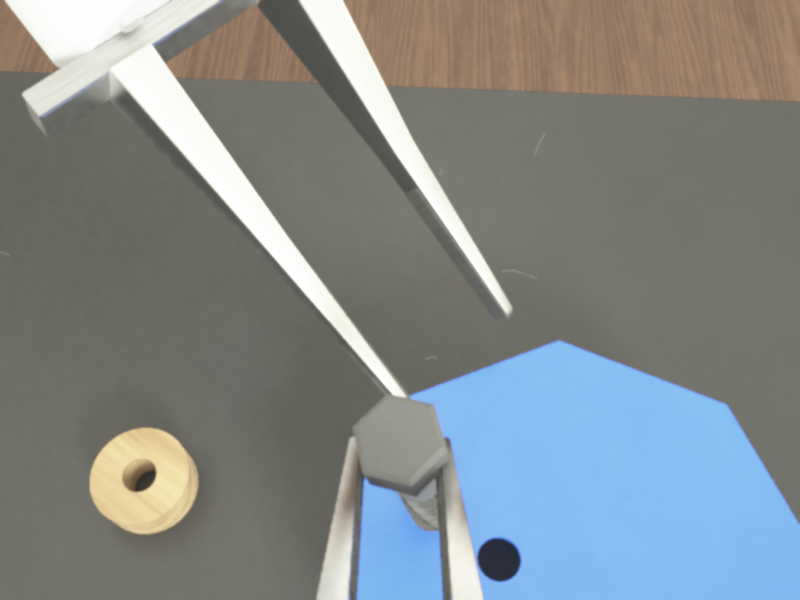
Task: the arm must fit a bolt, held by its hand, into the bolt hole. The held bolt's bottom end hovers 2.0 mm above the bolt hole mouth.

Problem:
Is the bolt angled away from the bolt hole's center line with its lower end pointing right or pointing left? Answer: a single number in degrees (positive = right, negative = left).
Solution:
7
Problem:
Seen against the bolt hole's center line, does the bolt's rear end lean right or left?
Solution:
Left
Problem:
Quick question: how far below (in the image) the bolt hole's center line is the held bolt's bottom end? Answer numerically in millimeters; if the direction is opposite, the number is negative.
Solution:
-11
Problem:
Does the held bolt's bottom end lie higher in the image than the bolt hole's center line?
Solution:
Yes
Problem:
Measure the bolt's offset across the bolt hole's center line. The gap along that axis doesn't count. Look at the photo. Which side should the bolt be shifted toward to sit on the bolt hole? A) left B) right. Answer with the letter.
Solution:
B
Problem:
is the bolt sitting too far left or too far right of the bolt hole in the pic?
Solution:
too far left
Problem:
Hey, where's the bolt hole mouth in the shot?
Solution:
(499, 558)
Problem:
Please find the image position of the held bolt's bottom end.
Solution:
(431, 512)
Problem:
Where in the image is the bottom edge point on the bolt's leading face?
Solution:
(431, 532)
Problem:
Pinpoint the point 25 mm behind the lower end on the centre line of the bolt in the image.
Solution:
(419, 486)
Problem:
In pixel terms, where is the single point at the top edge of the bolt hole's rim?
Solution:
(498, 536)
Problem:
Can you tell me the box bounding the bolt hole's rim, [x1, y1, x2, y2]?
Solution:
[477, 536, 521, 581]
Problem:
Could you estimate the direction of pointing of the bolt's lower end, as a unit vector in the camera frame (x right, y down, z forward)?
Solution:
[0.13, 0.45, 0.88]
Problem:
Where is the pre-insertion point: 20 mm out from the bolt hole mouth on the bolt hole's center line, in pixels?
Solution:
(509, 542)
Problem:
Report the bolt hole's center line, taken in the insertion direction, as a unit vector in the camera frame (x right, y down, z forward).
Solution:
[0.00, 0.45, 0.89]
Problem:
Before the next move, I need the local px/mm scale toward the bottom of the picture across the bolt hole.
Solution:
4.3
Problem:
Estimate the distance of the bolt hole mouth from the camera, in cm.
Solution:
20.8 cm
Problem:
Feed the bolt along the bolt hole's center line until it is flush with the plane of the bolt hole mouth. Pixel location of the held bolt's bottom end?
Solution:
(430, 513)
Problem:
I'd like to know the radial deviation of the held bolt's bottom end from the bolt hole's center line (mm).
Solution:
19 mm
